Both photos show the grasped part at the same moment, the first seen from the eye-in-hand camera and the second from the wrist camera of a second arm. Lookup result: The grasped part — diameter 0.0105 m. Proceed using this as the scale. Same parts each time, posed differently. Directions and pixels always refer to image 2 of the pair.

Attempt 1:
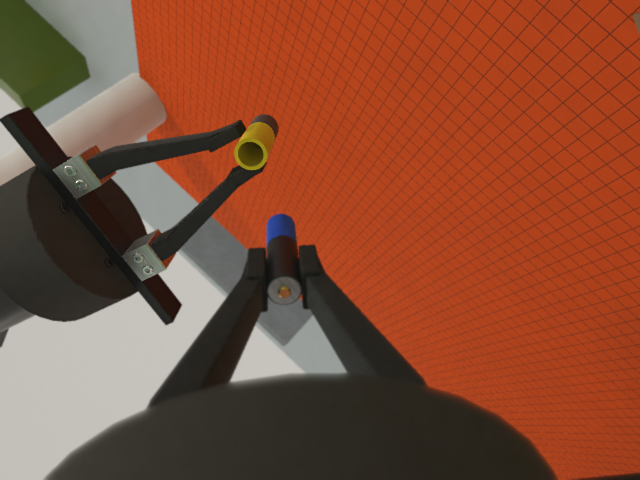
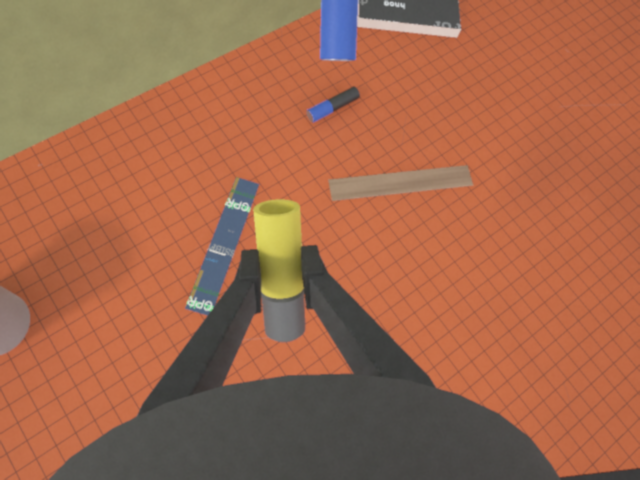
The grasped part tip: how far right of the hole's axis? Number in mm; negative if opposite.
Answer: 20.1

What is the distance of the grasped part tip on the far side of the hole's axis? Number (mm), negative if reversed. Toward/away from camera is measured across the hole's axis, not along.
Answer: 9.6

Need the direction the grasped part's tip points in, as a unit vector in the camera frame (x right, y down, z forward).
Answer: [-0.02, 0.95, 0.32]

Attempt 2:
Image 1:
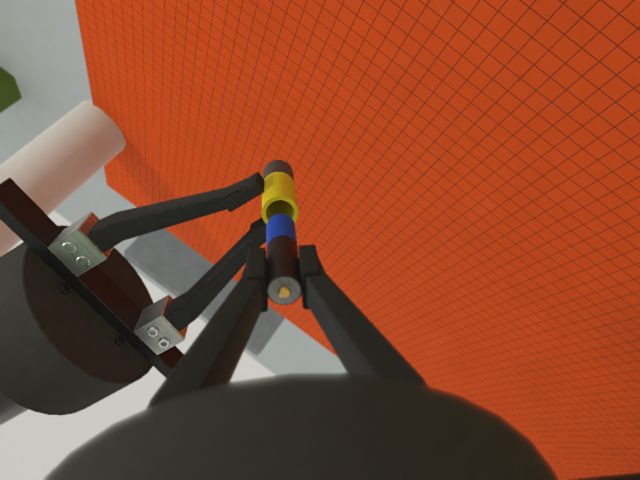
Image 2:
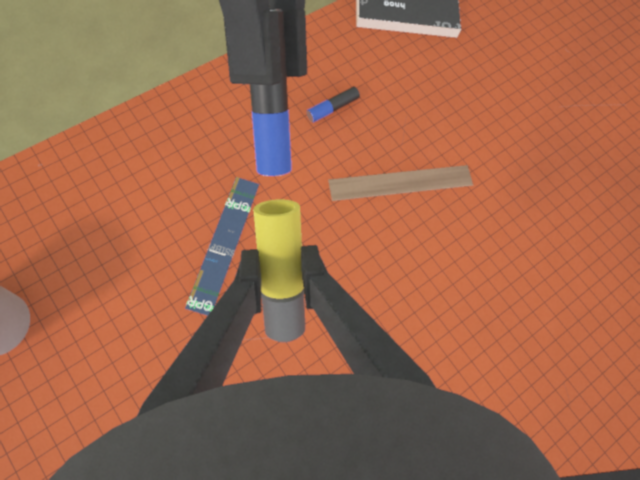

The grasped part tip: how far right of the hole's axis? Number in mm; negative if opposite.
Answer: 0.0

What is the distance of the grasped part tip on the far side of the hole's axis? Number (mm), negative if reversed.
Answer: 0.0

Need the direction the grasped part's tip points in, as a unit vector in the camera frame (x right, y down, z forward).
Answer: [0.03, 0.90, 0.43]

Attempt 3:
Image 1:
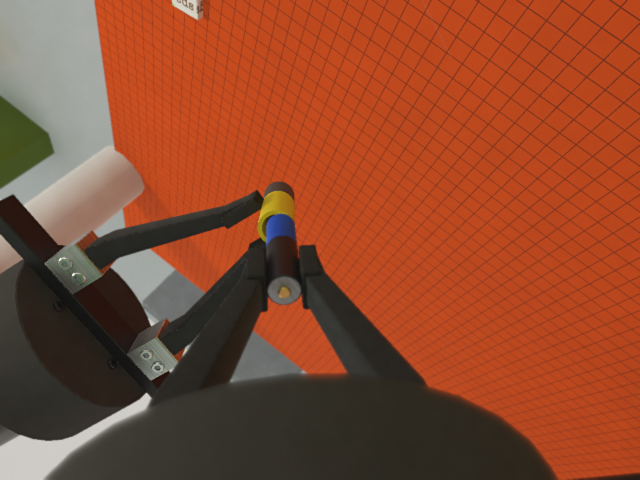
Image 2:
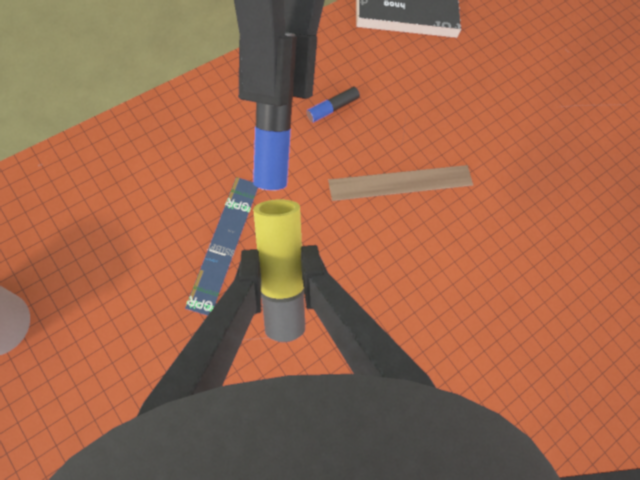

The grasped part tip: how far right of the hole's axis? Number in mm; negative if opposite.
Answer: -1.6

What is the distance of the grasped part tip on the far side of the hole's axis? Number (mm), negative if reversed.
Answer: 3.2

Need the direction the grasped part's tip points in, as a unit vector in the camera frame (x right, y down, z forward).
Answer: [-0.09, 0.89, 0.44]
